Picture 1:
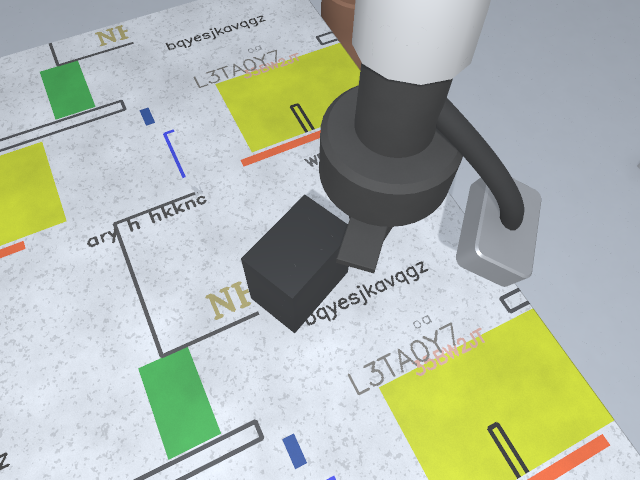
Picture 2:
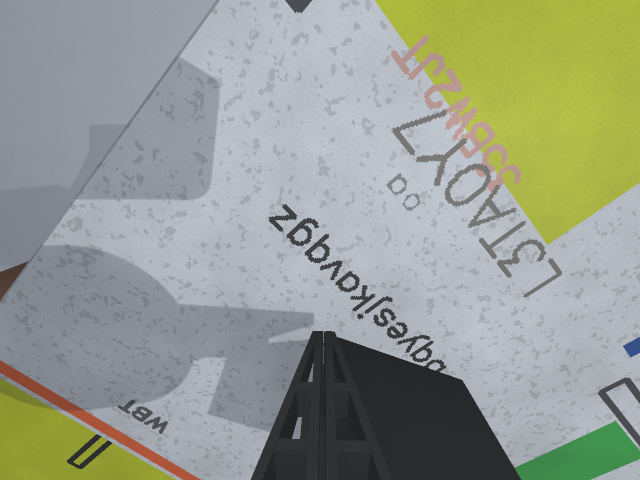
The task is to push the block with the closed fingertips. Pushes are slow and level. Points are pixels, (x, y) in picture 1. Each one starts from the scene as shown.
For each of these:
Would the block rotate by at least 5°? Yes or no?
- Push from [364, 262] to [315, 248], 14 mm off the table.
Yes
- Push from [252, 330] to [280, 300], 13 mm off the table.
No
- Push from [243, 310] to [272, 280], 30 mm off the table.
Yes
